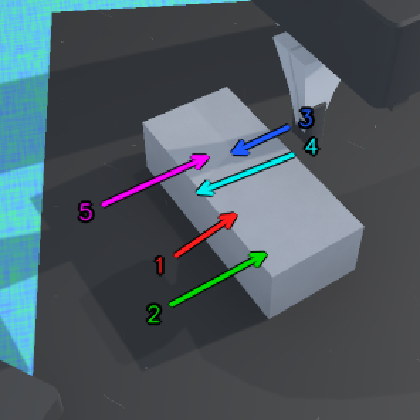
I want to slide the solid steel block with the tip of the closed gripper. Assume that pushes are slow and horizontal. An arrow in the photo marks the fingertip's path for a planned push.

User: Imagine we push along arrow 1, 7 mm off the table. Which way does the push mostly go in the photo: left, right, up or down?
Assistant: right

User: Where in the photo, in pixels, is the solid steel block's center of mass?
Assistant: (246, 194)

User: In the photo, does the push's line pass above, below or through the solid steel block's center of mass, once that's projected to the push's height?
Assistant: Through it

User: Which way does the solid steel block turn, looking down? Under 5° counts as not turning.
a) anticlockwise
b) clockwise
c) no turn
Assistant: c
